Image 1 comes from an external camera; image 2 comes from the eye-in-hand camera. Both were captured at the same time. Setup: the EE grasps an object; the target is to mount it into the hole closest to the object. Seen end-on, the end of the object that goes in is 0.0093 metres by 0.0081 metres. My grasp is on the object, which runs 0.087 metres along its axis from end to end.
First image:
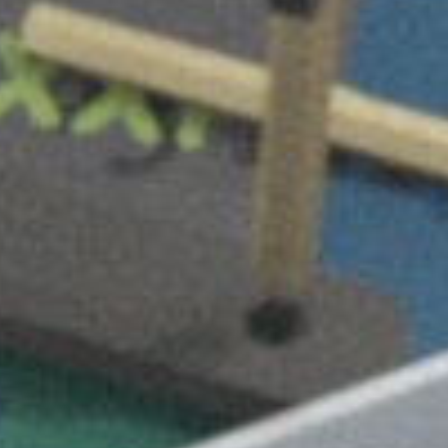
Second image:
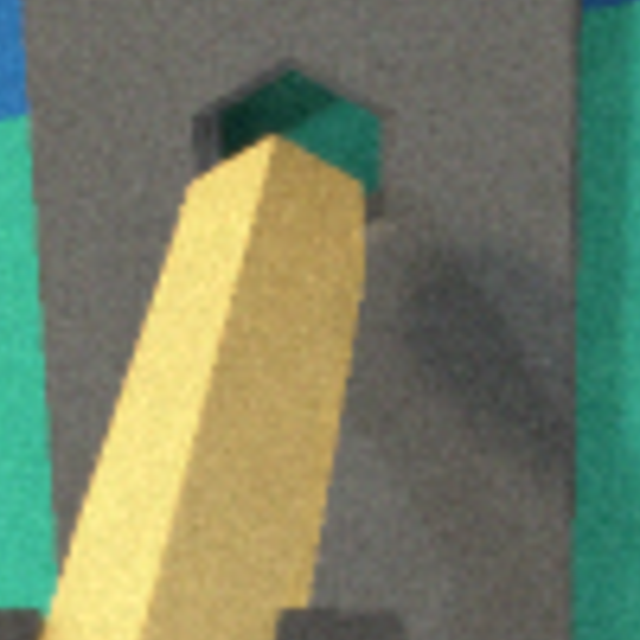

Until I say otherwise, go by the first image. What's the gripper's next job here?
It's lined up and straight, so guide it straight in.
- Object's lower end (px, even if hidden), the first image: x=281, y=272
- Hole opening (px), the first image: x=274, y=320
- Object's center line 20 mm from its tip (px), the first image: x=290, y=171
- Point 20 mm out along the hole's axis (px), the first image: x=283, y=223
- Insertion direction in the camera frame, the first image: [-0.09, 0.63, 0.77]
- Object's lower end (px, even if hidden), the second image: x=279, y=227
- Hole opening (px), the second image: x=295, y=172
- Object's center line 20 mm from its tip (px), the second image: x=245, y=365
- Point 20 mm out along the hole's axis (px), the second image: x=263, y=297
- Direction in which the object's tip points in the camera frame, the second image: [0.03, -0.49, 0.87]
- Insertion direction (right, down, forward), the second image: [0.03, -0.49, 0.87]
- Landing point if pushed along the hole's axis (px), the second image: x=294, y=166
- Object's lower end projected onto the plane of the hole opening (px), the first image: x=276, y=320
